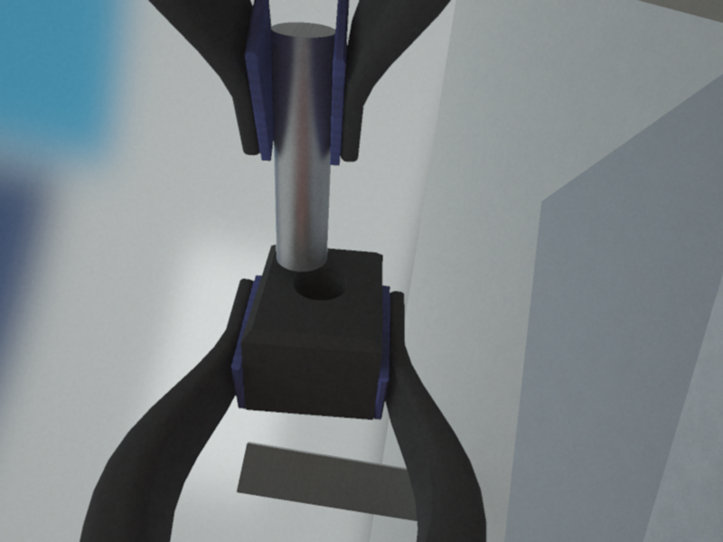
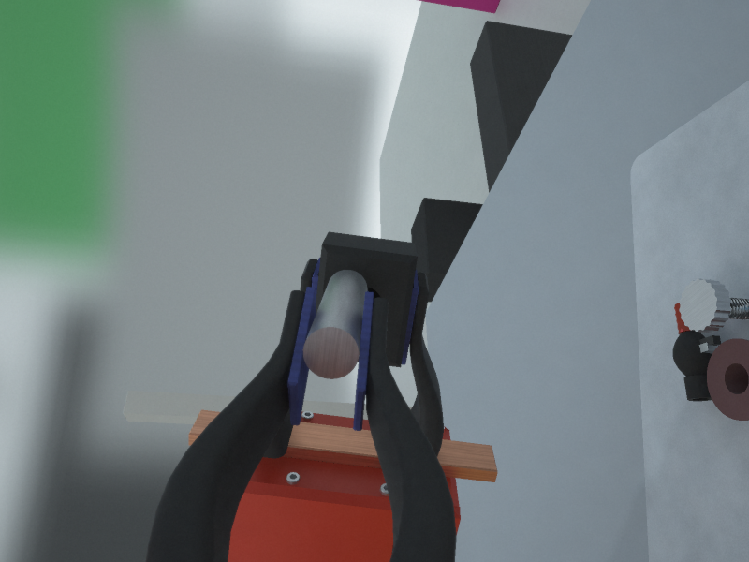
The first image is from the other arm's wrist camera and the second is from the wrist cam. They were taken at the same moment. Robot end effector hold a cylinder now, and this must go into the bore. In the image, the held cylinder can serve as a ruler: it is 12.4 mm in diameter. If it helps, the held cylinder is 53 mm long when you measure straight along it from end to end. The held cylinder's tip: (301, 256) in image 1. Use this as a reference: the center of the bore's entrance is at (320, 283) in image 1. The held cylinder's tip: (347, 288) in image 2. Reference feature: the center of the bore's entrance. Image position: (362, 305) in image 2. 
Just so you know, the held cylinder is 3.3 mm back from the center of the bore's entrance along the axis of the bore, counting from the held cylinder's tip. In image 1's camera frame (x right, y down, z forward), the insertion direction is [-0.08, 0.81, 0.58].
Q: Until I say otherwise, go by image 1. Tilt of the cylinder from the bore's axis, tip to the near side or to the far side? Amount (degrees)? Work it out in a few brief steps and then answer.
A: If it were straight, the cylinder would be seen about 56° from end-on
It's seen about 56° from end-on
Its back end leans 56 - 56 = 0°
=> 0°

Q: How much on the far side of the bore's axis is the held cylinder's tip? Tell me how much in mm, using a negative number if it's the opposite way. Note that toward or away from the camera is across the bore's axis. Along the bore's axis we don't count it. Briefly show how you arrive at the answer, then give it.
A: Image 1: tip at (301, 256), bore at (320, 283)
Image 2: tip at (347, 288), bore at (362, 305)
Let g be the gap along the axis, d the offset away from image 1's camera, and s the offset to the right in image 1
s ≈ -4.7 mm
In image 1 it looks 6.4 mm out along the axis: 0.8 g + 0.6 d + 0.01 s = 6.4
In image 2 it looks -4.6 mm out along the axis: 0.3 g - 0.95 d - 0.09 s = -4.6
Solving: g = 3.3 mm, d = 6.3 mm
=> 6.3

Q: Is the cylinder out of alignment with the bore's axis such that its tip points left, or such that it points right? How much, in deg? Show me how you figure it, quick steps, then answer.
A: Tip at (301, 256)
50 mm back along its center line: (303, 43)
If it were straight, that would be at (305, 43)
The difference has a component of 1.8 px left
At about 5.19 px/mm, that's 1.8 / 5.19 = 0.3 mm
Its back end leans asin(0.3 / 50) = 0° that way
=> 0°
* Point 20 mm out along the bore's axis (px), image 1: (323, 211)
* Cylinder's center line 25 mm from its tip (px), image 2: (340, 314)
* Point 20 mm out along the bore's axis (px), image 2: (359, 326)
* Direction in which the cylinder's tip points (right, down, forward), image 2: [0.02, -0.26, 0.97]
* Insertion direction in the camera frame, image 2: [0.02, -0.26, 0.97]
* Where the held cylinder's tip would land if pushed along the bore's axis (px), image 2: (348, 286)
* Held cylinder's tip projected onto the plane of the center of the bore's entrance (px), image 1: (301, 267)
